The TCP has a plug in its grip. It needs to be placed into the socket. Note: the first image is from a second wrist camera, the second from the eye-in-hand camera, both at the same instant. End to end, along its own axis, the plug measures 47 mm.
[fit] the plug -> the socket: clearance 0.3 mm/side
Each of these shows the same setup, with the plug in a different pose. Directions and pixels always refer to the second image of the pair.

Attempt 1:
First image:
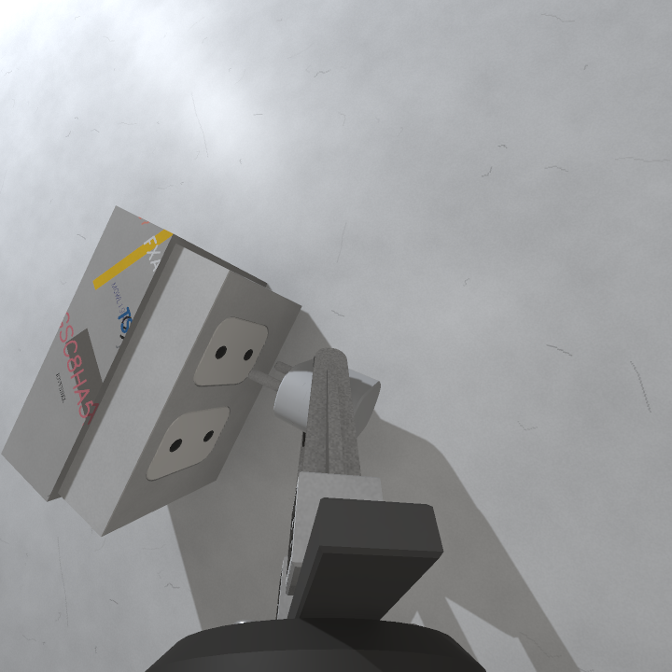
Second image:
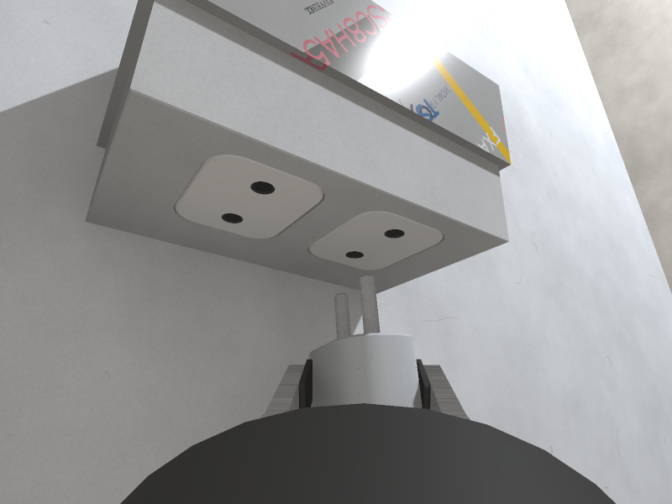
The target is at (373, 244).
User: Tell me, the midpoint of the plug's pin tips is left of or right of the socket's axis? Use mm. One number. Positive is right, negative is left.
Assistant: -6.0
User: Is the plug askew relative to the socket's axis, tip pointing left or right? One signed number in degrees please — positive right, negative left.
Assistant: -5
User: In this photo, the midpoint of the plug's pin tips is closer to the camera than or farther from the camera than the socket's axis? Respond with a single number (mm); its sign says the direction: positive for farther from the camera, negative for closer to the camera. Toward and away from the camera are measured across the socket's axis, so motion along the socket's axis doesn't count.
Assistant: 5.9
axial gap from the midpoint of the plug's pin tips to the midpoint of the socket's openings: 10.9 mm

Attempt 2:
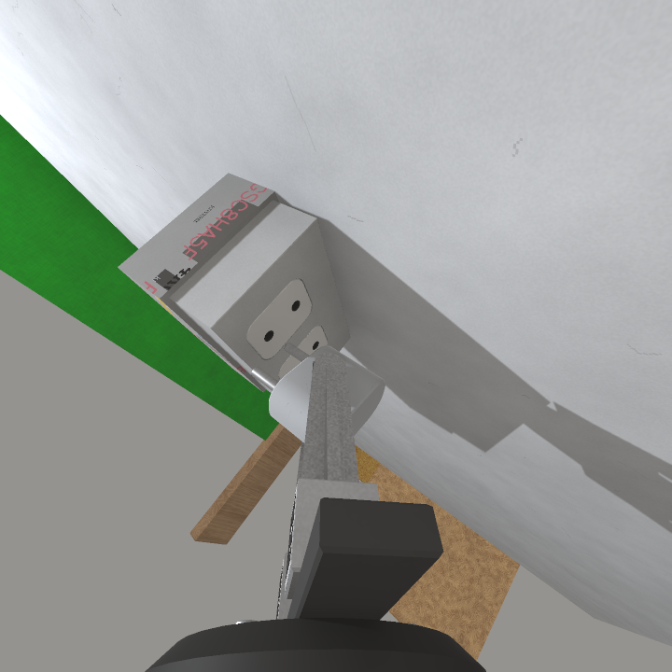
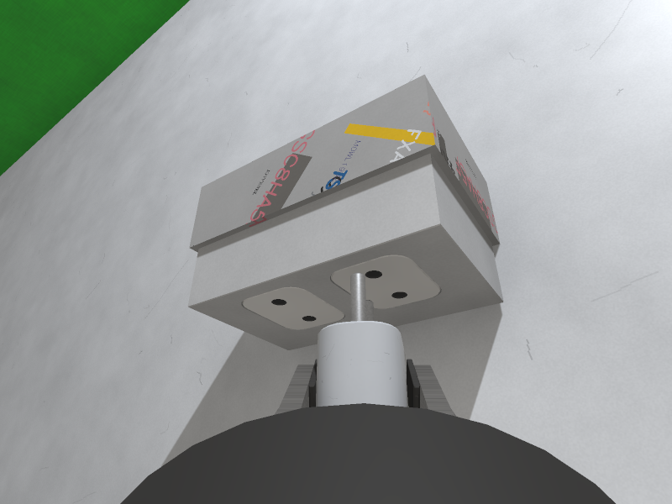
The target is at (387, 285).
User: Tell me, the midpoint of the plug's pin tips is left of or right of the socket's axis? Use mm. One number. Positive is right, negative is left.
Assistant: -8.1
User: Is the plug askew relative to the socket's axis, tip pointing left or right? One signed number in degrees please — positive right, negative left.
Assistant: 0
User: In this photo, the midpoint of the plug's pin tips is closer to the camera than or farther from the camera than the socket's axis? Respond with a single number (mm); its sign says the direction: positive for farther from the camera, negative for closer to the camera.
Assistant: -14.8
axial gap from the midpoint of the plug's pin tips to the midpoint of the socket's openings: 8.4 mm
